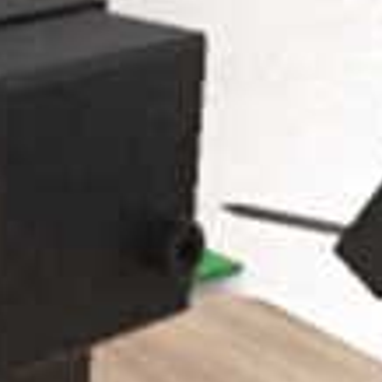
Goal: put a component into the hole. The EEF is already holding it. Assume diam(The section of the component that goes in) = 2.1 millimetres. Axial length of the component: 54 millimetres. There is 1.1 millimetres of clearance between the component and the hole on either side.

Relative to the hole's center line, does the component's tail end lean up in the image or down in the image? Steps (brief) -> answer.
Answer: Tip at [218, 205]
10 mm back along its center line: [281, 217]
If it were straight, that would be at [278, 222]
The difference has a component of 5.1 px up in the image
At about 7.5 px/mm, that's 5.1 / 7.5 = 0.7 mm
Its tail end leans asin(0.7 / 10) = 4° that way, so its tip points down in the image
Answer: up

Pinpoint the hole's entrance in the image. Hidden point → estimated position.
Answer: [189, 251]

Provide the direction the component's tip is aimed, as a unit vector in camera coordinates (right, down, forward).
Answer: [-0.76, -0.20, 0.62]

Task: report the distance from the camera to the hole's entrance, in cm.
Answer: 26.9 cm

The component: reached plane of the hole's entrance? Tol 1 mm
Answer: no

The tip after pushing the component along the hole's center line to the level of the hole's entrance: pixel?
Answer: [193, 198]

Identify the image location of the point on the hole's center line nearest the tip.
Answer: [214, 259]
